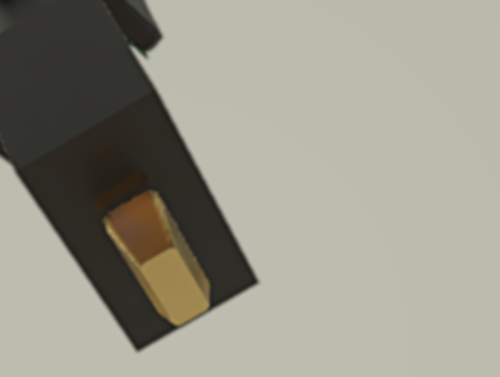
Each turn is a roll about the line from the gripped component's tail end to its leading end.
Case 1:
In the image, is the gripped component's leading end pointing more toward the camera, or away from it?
Toward

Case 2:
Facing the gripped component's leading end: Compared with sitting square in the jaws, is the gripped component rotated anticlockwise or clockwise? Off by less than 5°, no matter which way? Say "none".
Clockwise

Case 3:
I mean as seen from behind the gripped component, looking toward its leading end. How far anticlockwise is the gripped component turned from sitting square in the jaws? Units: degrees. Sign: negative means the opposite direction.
18
